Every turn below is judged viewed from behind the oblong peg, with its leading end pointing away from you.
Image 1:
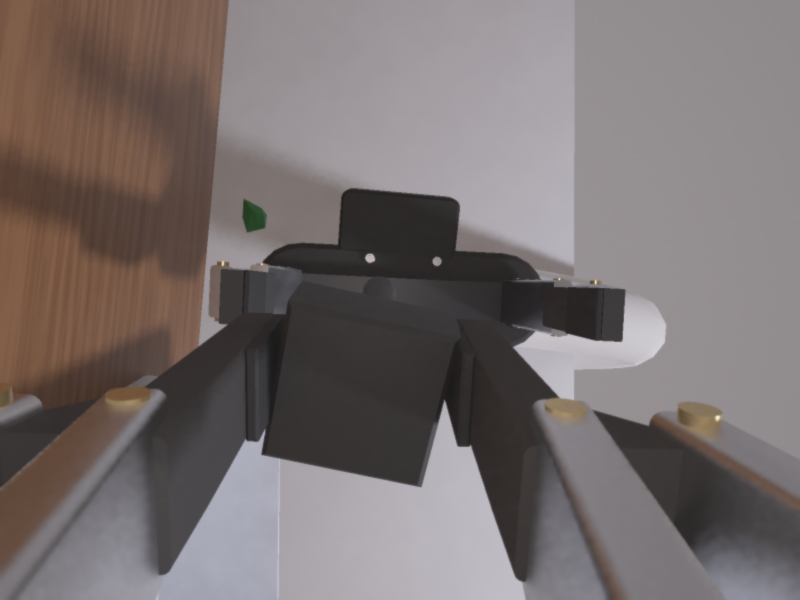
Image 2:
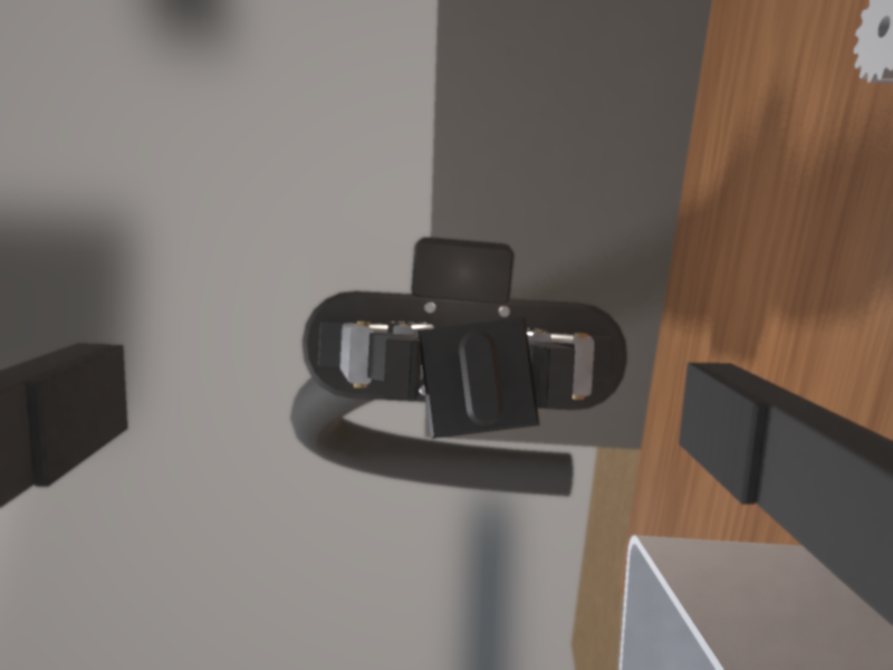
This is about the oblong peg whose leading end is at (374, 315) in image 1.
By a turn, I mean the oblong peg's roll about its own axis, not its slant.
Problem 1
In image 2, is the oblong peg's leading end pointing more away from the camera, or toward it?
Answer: Toward
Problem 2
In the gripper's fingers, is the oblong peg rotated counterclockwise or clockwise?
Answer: Clockwise
